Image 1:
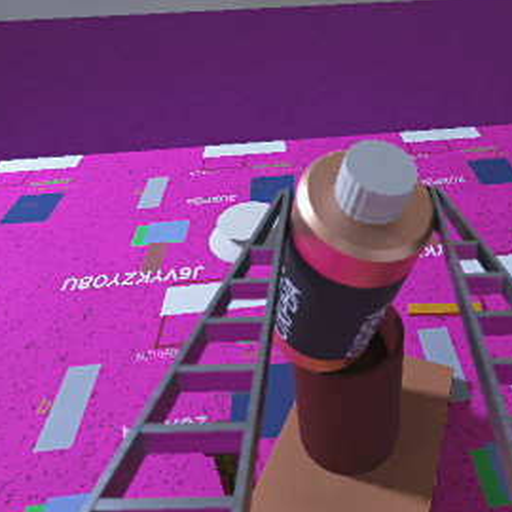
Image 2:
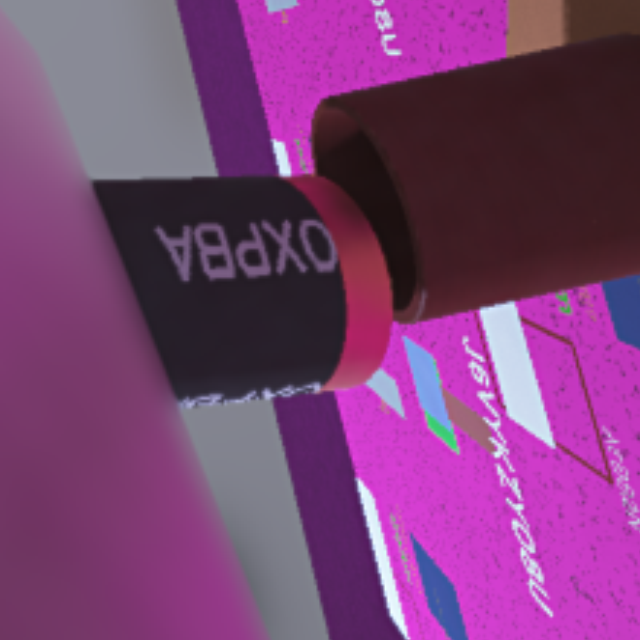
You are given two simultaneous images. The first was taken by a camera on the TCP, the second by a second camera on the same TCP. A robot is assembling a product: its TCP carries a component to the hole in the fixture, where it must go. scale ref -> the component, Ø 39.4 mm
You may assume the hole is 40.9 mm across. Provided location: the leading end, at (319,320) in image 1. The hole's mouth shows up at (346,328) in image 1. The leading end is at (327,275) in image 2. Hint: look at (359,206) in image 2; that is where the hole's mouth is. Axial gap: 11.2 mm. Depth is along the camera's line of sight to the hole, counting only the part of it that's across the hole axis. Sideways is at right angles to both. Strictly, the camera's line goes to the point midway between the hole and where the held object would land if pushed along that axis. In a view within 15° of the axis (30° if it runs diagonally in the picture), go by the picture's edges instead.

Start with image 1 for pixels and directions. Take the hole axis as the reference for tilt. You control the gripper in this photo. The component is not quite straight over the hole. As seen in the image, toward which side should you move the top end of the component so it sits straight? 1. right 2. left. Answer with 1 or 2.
2
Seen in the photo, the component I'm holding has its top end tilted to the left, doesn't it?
No
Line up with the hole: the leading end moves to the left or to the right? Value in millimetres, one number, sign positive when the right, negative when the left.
10.4
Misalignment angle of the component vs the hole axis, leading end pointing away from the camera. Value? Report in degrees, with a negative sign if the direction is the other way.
16
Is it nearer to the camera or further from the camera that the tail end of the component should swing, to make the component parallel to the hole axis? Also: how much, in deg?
16° further
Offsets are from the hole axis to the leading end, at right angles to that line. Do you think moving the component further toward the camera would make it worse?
Yes
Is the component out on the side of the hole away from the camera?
No
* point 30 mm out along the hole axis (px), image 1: (345,272)
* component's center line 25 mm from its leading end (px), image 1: (333,286)
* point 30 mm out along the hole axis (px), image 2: (216,237)
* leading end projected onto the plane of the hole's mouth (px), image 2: (382,263)
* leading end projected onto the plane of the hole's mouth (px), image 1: (320,340)
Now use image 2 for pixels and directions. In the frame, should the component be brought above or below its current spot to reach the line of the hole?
Above
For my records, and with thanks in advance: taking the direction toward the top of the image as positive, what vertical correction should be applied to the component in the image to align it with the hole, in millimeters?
+11.4 mm
